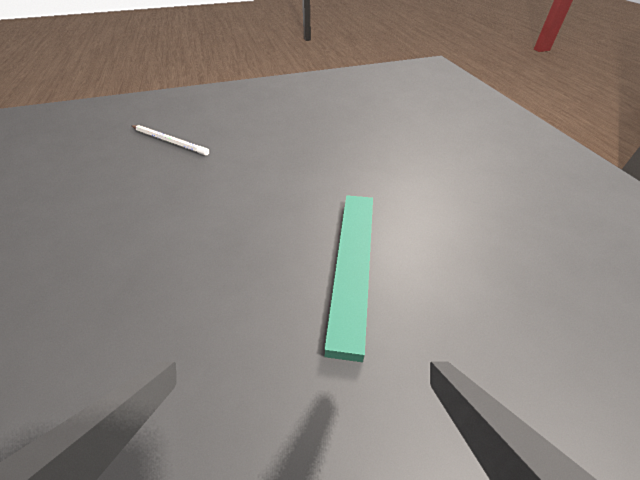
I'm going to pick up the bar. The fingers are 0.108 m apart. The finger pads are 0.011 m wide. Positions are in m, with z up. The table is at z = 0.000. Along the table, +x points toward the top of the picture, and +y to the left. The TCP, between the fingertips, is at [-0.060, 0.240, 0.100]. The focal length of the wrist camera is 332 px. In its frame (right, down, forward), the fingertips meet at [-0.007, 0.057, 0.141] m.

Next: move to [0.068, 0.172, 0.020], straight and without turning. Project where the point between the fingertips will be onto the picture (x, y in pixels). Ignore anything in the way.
[391, 260]

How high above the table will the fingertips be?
0.020 m

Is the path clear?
Yes.

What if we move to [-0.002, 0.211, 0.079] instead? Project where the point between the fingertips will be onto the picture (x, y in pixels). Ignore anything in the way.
[358, 288]

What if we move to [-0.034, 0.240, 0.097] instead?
[304, 320]

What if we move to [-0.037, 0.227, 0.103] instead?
[332, 320]

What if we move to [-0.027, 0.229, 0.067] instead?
[326, 337]

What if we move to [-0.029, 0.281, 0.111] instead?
[215, 296]

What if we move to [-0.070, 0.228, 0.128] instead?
[334, 369]
